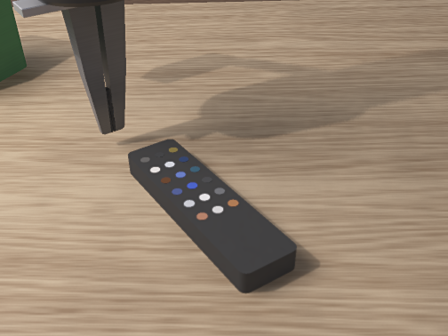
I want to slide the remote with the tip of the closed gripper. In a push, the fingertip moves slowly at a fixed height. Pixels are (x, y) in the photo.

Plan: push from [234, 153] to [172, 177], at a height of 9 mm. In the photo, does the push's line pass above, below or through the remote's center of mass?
Above it

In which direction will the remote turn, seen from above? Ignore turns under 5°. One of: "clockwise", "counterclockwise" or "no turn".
counterclockwise
